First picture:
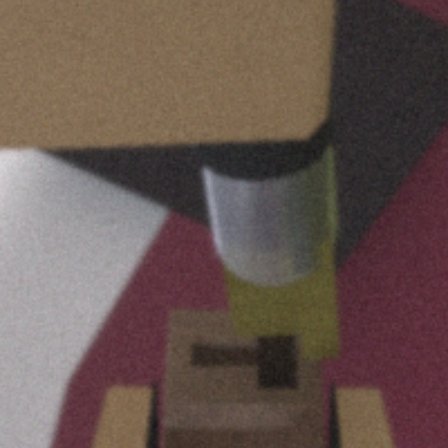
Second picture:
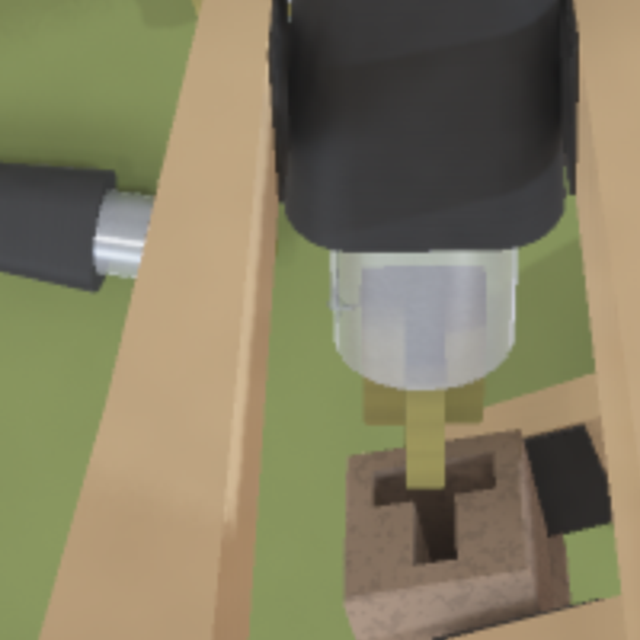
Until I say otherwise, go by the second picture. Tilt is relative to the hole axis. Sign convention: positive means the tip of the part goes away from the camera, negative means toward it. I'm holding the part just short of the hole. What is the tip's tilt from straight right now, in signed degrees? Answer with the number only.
8

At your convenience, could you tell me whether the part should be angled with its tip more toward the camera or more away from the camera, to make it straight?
Toward

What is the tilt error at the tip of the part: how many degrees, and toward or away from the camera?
8° away from the camera

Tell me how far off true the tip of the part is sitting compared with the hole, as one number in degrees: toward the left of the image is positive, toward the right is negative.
10°

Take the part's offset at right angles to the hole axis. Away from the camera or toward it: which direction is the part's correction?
Toward the camera.
